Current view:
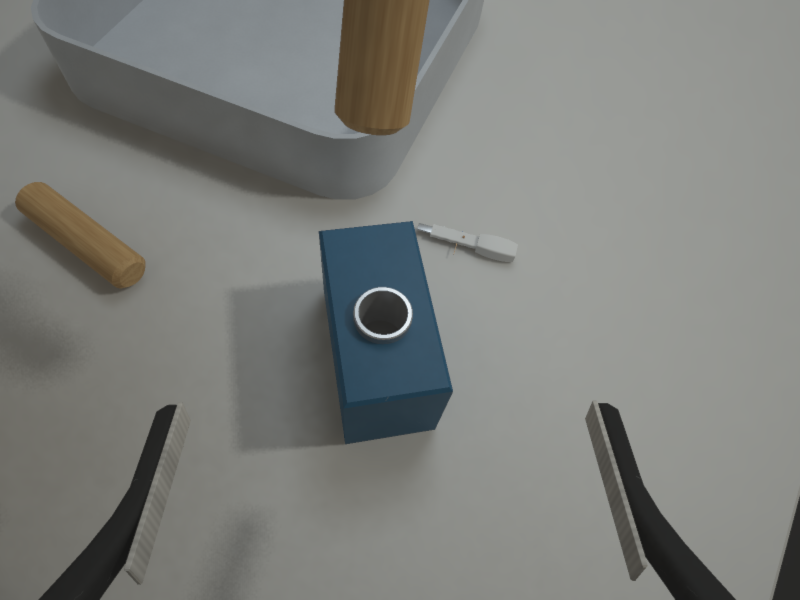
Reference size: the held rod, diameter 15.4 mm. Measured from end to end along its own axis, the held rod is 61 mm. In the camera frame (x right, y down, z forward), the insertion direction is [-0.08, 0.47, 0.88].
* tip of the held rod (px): (371, 125)
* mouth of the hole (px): (383, 312)
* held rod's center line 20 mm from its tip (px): (384, 18)
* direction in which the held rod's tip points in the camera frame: [-0.15, 0.81, 0.56]
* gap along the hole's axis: 72.4 mm
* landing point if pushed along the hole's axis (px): (364, 295)
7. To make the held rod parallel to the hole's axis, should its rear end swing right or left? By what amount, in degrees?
left, 4°
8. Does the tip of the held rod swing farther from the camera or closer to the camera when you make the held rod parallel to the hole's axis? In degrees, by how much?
farther, 27°
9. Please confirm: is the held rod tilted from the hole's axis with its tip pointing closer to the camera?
yes
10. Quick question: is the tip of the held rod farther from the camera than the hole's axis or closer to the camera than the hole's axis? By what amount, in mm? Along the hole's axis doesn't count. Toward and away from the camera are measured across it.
farther, 5.4 mm
